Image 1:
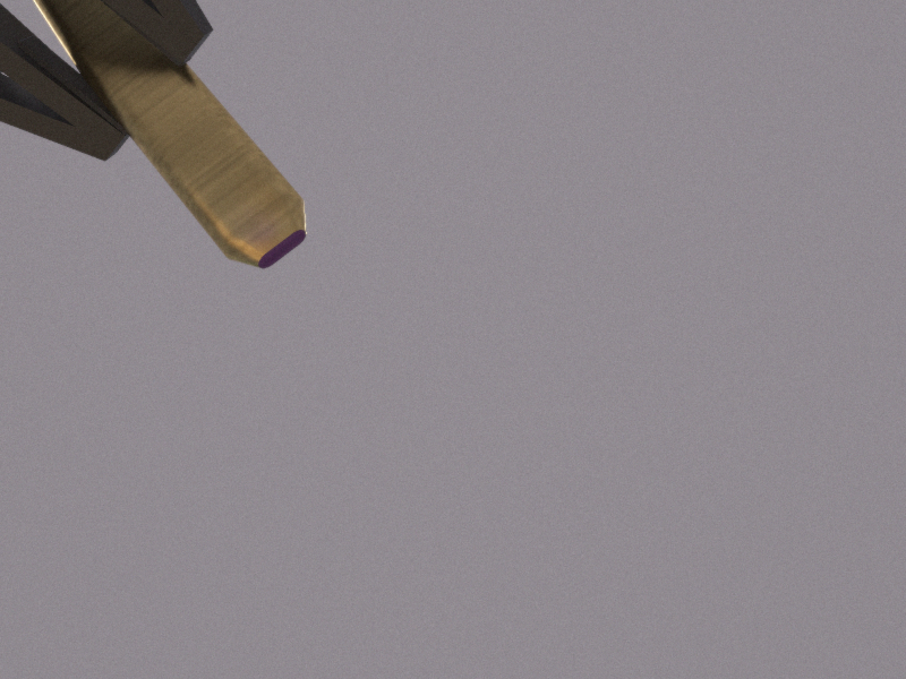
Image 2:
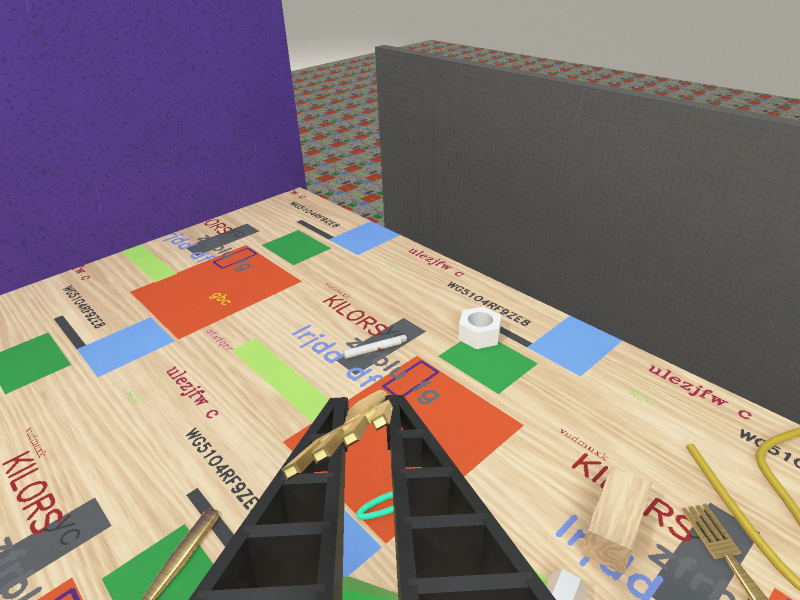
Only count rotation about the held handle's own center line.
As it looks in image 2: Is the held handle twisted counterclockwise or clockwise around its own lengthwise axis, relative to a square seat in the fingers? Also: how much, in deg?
Counterclockwise, 26 degrees
